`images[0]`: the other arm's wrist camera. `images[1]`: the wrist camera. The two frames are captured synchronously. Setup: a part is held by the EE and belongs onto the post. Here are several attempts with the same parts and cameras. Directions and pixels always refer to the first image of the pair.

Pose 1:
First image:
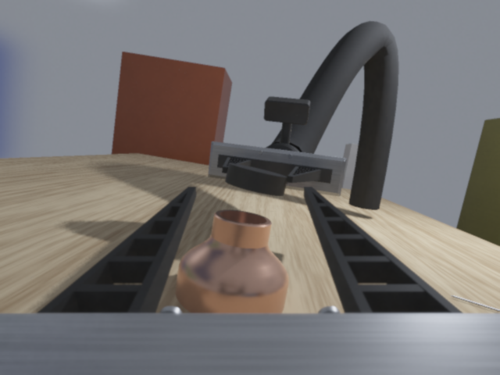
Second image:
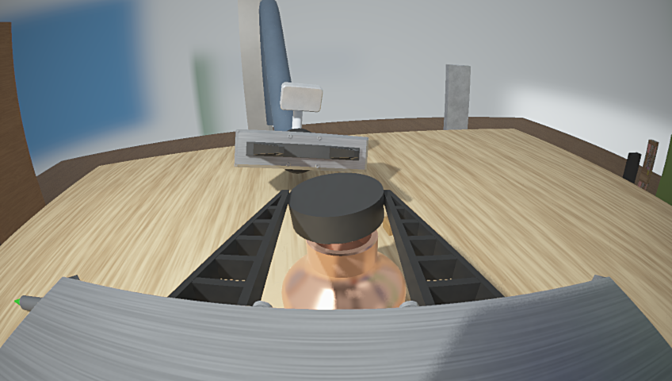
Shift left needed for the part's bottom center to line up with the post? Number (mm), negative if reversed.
5.0
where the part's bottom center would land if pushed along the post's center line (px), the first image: [250, 213]

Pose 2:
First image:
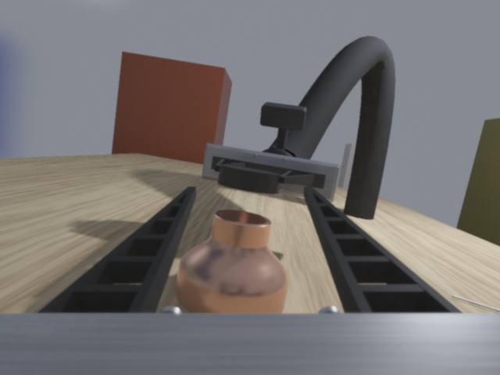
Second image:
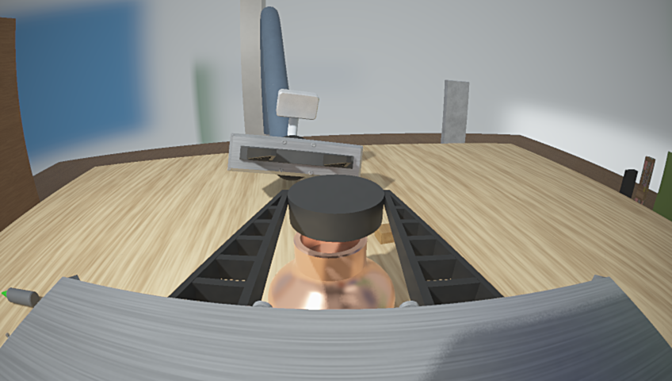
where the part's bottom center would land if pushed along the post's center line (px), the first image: [243, 212]

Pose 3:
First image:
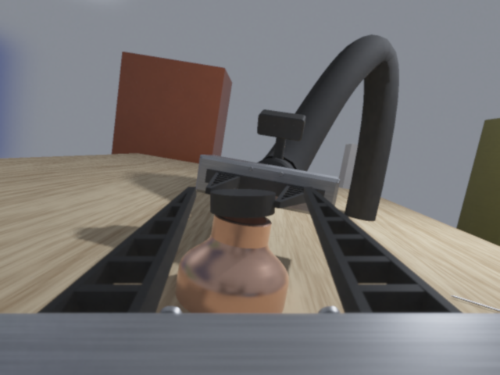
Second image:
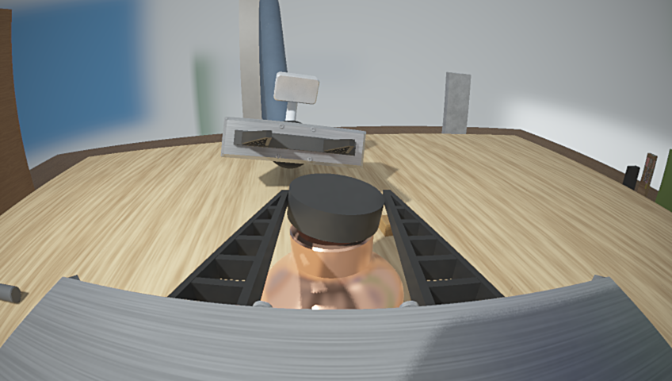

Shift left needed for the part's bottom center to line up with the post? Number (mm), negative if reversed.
-1.3
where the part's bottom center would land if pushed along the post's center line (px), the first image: [241, 217]
